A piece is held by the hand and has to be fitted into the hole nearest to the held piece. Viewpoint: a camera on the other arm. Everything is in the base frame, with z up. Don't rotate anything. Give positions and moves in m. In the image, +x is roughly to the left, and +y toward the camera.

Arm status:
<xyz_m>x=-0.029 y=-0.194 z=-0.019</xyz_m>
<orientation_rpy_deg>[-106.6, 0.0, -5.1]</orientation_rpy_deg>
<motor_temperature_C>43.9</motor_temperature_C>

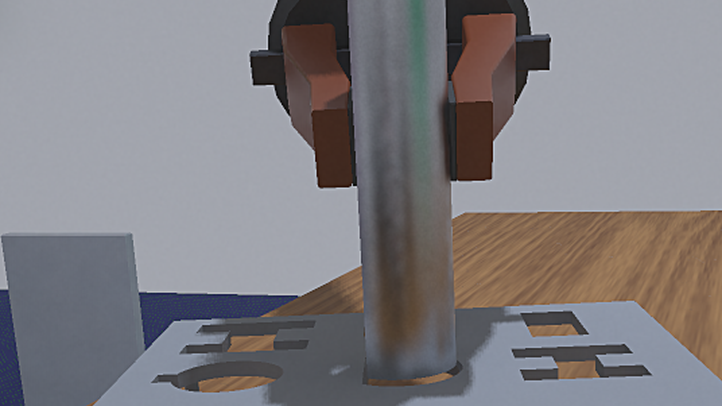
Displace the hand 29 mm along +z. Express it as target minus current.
x=0.000 y=0.000 z=0.029
